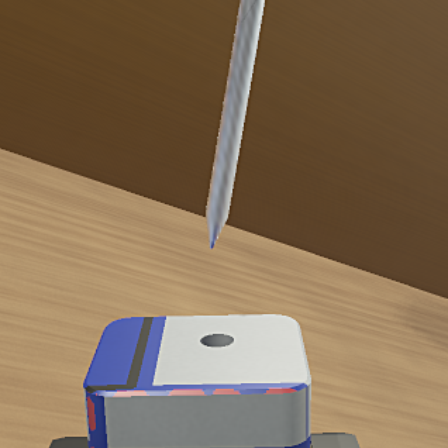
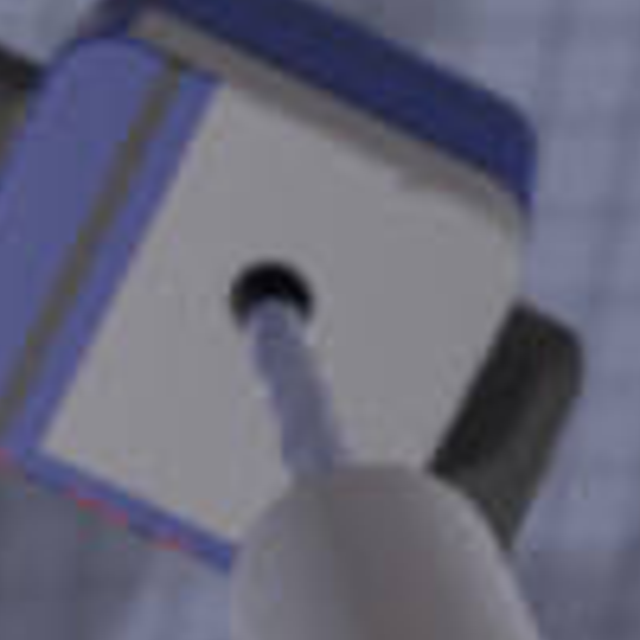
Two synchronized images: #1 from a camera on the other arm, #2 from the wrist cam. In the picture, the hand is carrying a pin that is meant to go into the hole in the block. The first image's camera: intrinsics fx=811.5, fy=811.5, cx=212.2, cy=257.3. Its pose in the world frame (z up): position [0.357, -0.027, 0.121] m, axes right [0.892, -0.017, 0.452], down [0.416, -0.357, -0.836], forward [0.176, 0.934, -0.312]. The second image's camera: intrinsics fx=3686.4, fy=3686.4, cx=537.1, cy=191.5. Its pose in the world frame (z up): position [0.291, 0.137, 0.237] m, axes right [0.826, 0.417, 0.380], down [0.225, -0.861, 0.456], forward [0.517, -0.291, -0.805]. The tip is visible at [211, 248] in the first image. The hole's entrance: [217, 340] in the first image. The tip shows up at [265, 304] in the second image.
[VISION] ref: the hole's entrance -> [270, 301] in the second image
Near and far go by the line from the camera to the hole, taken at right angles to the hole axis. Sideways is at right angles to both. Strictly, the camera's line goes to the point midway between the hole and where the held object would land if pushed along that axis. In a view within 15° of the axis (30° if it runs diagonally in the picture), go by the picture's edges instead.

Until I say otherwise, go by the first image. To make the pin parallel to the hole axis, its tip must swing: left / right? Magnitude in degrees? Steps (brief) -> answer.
Tip at [211, 248]
20 mm back along its center line: [236, 96]
If it were straight, that would be at [206, 95]
The difference has a component of 30.3 px right
At about 7.94 px/mm, that's 30.3 / 7.94 = 3.8 mm
Its back end leans asin(3.8 / 20) = 11° that way, so its tip points left
Final answer: 11 degrees right
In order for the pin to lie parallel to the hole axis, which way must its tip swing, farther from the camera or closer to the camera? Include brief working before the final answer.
If it were straight, the pin would be seen about 73° from end-on
It's seen about 78° from end-on
Its back end leans 78 - 73 = 5° farther from the camera, so its tip points closer to the camera
Final answer: farther
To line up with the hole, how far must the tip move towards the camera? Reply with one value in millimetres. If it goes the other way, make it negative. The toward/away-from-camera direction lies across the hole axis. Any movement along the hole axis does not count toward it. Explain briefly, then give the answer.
The first image: tip at [211, 248], hole at [217, 340]
The second image: tip at [265, 304], hole at [270, 301]
Let g be the gap along the axis, d the offset away from the first image's camera, and s the offset to the right in the first image
s ≈ -0.4 mm
In the first image it looks 12.2 mm out along the axis: 0.92 g + 0.39 d = 12.2
In the second image it looks 0.2 mm out along the axis: 0.29 g - 0.96 d + 0.07 s = 0.2
Solving: g = 11.8 mm, d = 3.3 mm
Final answer: 3.3
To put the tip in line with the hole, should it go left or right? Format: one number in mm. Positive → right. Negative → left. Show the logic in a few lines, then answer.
Tip at [211, 248], hole at [217, 340]
Gap along the axis ≈ 11.8 mm
Pushed straight in, it lands at [213, 331]
Its miss has a component of 3.0 px left
Scale that way ≈ 7.42 px/mm
Offset = 3.0 / 7.42 = 0.4 mm
Final answer: 0.4
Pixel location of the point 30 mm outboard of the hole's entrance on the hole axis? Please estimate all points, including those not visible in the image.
[210, 113]
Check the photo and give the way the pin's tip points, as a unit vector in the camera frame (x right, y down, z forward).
[-0.16, 0.96, 0.23]
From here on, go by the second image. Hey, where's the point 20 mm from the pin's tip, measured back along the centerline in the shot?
[310, 433]
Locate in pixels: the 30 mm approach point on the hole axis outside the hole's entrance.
[201, 480]
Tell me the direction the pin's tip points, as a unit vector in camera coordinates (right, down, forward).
[-0.17, -0.25, 0.95]
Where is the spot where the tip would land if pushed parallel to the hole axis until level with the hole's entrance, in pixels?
[289, 244]
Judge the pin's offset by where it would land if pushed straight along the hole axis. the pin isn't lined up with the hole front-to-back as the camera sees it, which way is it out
forward, toward the camera
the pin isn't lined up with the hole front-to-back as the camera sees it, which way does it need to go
back, away from the camera
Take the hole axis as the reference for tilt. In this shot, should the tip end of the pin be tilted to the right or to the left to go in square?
It should be tilted to the right.
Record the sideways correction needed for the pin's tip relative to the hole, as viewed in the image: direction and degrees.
Right, 11°
